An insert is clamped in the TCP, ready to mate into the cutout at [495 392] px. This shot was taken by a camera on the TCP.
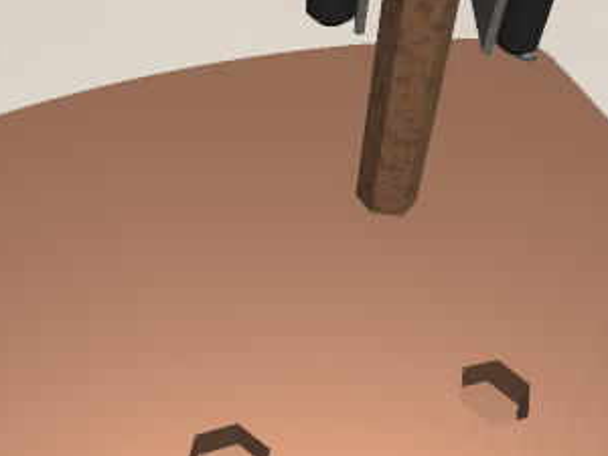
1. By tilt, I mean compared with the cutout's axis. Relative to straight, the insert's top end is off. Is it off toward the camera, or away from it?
away
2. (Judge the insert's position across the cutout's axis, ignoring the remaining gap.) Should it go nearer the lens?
Yes
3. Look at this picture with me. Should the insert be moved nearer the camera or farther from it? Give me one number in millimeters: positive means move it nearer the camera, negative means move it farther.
+22.4 mm
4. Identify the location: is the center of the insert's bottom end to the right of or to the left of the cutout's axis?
Left
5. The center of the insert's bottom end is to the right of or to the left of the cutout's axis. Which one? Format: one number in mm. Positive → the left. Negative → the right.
+17.8
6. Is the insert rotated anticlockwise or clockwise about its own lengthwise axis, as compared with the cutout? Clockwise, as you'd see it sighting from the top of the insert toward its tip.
Clockwise
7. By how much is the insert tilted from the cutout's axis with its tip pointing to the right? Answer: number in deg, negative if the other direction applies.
+1
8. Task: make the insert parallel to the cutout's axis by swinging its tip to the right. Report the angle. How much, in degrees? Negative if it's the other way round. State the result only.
-1
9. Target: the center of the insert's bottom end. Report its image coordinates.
[386, 198]
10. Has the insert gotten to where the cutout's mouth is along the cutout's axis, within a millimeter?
Yes
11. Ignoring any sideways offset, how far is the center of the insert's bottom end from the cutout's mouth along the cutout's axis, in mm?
0.3 mm
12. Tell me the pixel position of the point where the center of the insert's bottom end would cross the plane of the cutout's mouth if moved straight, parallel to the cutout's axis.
[385, 199]
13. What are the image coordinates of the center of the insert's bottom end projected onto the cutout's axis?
[496, 390]
